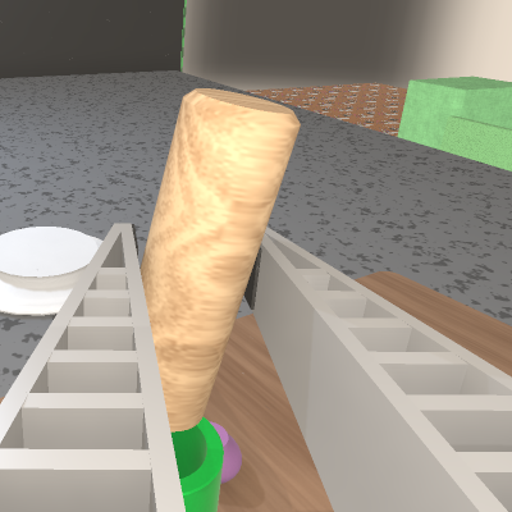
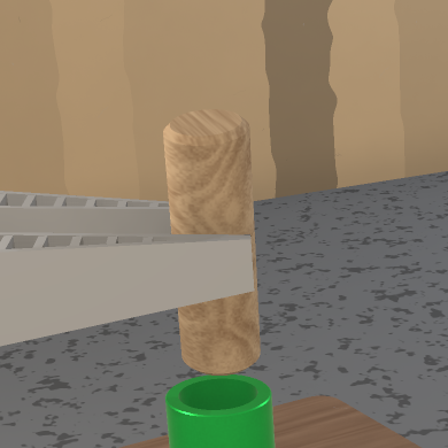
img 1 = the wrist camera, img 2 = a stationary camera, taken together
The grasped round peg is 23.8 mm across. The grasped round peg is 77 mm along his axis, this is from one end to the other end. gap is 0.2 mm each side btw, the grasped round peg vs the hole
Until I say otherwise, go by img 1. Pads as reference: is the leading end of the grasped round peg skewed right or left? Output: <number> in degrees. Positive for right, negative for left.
-11
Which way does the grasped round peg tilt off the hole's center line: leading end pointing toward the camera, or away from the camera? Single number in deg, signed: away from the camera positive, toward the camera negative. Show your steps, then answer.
If it were straight, the grasped round peg would be seen about 49° from end-on
It's seen about 52° from end-on
Its rear end leans 52 - 49 = 3° away from the camera, so its leading end points toward the camera
Answer: -3
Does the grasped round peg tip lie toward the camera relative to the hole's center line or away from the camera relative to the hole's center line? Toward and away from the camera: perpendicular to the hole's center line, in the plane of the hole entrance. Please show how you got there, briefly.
Img 1: leading end at (155, 402), hole at (159, 441)
Img 2: leading end at (221, 358), hole at (217, 393)
Let g be the gap along the axis, d the offset away from img 1's camera, and s the offset to the right in img 1
s ≈ -1.5 mm
In img 1 it looks 9.1 mm out along the axis: 0.71 g + 0.7 d = 9.1
In img 2 it looks 1.8 mm across the axis (right is positive): 0.99 d - 0.17 s = 1.8
Solving: g = 11.3 mm, d = 1.6 mm
Answer: away
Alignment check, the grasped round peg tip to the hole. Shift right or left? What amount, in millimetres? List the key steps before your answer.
Leading end at (155, 402), hole at (159, 441)
Gap along the axis ≈ 11.2 mm
Pushed straight in, it lands at (153, 436)
Its miss has a component of 5.8 px left
Scale that way ≈ 3.92 px/mm
Offset = 5.8 / 3.92 = 1.5 mm
Answer: right, 1.5 mm
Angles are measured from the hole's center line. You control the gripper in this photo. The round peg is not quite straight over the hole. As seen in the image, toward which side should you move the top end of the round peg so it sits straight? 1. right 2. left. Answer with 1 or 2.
2
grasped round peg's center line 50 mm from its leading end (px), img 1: (208, 222)
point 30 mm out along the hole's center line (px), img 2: (210, 301)
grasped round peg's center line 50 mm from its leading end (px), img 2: (211, 210)
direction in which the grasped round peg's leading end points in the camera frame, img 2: [0.13, 0.88, 0.46]
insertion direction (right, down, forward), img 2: [0.11, 0.95, 0.28]
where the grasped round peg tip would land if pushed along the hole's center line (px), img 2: (223, 392)
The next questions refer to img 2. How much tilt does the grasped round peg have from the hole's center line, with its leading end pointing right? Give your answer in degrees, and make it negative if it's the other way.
0
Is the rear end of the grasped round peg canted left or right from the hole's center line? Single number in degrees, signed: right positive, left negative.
0
